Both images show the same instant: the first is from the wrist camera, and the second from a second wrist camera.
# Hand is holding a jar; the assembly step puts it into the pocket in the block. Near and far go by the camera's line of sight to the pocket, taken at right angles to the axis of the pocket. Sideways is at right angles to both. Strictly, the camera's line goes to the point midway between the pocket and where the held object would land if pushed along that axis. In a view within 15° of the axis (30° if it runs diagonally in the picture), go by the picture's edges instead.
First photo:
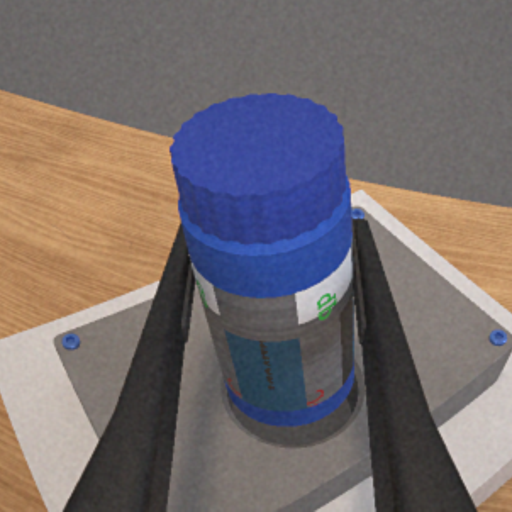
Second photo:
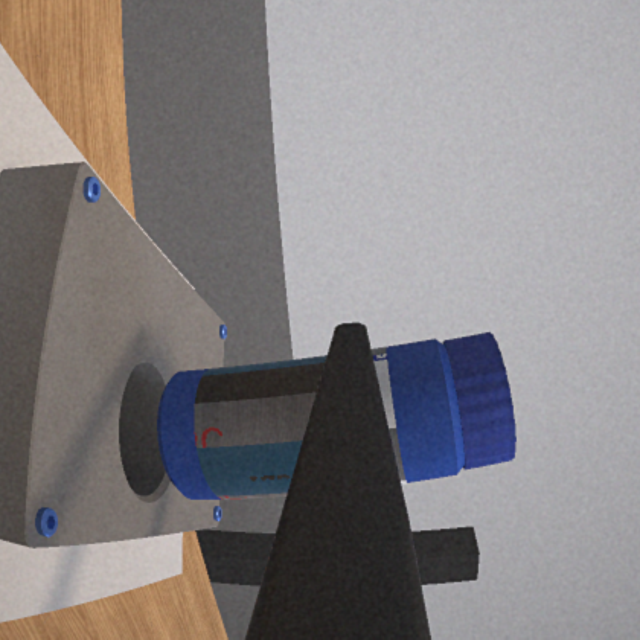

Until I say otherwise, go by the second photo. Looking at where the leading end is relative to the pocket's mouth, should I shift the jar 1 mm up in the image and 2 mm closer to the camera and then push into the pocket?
No. That move goes the wrong way. Tilt the jar's tail end 5° down in the image and 3° farther from the camera, pivoting on its leading end. Shift the jar 1 mm up in the image and 2 mm farther from the camera. Then push it straight in.
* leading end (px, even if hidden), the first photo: (290, 376)
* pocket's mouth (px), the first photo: (293, 386)
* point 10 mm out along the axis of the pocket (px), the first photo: (294, 369)
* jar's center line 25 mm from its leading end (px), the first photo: (282, 324)
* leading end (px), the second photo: (183, 435)
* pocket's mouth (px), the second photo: (152, 429)
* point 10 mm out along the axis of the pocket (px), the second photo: (185, 431)
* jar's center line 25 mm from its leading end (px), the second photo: (272, 429)
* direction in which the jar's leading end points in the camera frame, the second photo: [-0.98, 0.17, 0.05]
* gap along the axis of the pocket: 10 mm
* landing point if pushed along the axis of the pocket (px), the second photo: (148, 433)
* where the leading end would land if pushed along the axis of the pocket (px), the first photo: (289, 392)

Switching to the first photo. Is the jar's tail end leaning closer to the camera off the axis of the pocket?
no

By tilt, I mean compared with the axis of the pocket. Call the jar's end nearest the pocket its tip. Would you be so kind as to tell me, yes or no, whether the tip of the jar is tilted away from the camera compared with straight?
No
